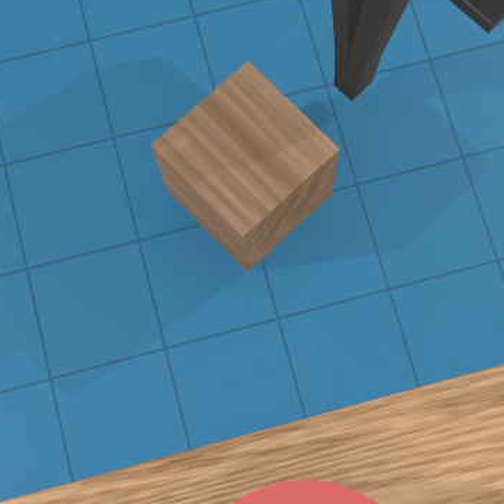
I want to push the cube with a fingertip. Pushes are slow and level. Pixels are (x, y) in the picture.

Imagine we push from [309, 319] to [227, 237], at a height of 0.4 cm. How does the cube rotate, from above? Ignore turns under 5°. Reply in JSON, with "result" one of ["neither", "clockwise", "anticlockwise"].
{"result": "clockwise"}
